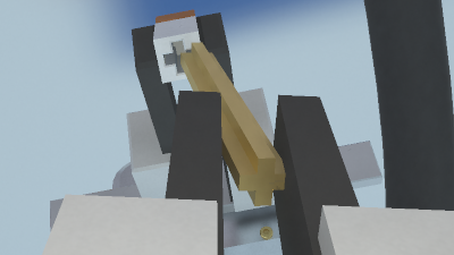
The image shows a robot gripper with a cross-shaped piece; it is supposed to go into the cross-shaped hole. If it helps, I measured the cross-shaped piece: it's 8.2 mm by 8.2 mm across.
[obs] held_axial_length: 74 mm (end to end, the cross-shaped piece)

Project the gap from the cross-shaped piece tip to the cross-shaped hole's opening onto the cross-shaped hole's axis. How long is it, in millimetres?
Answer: Hard to tell from nearly end-on: probably 0 to 6 mm. A side view would settle it.
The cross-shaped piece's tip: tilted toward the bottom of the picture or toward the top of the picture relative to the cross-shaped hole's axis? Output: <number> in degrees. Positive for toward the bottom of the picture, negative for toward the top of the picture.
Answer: -2
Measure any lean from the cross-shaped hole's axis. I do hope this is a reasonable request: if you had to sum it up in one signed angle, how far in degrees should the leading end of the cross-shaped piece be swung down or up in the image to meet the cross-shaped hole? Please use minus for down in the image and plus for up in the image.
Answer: -2°
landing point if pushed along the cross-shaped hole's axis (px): (196, 56)
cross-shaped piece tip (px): (196, 57)
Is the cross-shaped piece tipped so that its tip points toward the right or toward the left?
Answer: Its tip points toward the left.
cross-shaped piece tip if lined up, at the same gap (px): (180, 58)
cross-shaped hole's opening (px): (180, 57)
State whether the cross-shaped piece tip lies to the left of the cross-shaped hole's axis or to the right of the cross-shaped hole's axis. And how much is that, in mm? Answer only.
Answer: 4.1 mm right
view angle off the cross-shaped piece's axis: 17°
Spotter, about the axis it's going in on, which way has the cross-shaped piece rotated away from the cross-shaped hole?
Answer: Clockwise
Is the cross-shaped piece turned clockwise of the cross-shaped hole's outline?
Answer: Yes.
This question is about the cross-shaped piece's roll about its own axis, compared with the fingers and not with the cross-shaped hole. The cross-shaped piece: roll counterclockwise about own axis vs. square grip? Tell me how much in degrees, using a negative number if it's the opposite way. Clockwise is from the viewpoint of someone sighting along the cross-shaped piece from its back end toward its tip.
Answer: 0
